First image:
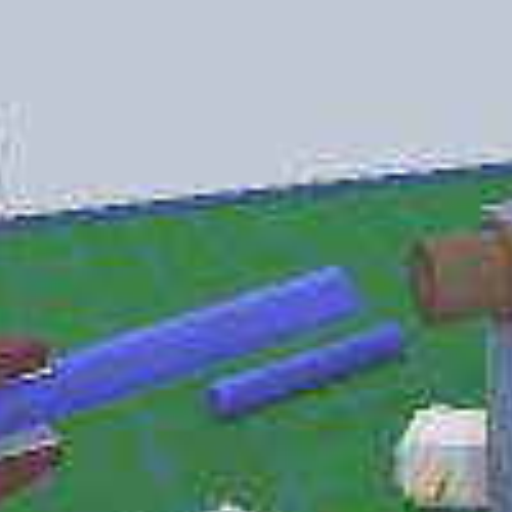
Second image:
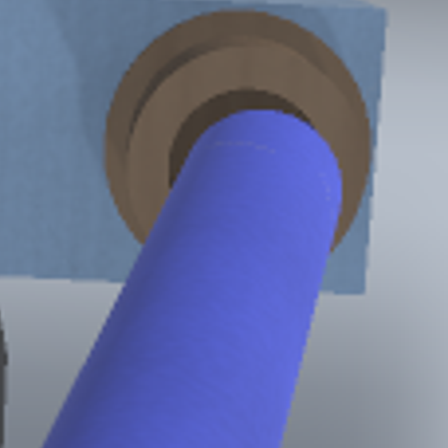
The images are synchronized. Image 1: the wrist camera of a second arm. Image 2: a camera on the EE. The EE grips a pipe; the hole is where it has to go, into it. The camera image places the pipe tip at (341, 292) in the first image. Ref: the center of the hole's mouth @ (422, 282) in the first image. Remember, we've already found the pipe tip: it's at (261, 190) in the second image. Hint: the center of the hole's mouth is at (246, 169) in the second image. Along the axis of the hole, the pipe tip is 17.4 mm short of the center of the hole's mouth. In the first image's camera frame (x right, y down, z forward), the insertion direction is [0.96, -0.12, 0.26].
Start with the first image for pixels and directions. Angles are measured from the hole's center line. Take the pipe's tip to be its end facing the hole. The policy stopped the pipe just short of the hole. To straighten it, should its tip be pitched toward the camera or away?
Its tip should be pitched toward the camera.
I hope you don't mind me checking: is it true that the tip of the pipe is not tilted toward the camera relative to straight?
Yes
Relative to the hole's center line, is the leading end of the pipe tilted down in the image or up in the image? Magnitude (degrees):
Up, 10 degrees
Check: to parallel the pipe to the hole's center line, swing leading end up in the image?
No
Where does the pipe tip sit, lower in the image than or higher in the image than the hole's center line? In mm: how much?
Higher, 0.3 mm
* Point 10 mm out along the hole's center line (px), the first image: (376, 288)
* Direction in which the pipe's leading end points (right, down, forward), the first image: [0.89, -0.29, 0.36]
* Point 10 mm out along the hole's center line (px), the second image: (252, 183)
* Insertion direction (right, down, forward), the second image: [-0.01, -0.32, 0.95]
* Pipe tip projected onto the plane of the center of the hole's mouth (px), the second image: (249, 166)
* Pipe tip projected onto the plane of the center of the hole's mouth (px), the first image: (421, 281)
